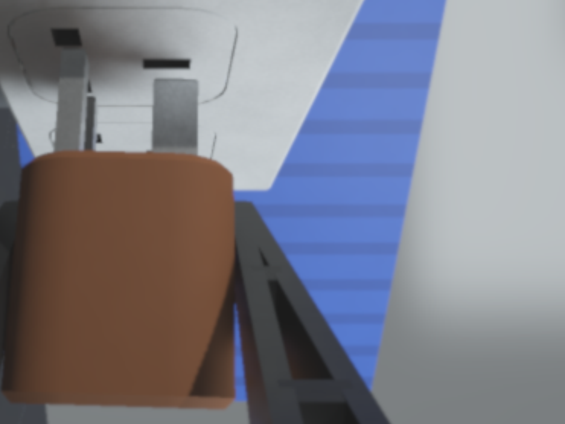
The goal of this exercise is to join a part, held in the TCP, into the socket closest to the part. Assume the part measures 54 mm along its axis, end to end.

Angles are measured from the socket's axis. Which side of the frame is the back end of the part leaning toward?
Left
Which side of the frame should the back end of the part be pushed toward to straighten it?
Right
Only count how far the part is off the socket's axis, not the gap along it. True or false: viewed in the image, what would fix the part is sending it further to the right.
False
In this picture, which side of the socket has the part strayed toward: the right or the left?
It has strayed toward the right.
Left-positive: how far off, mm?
-1.6 mm
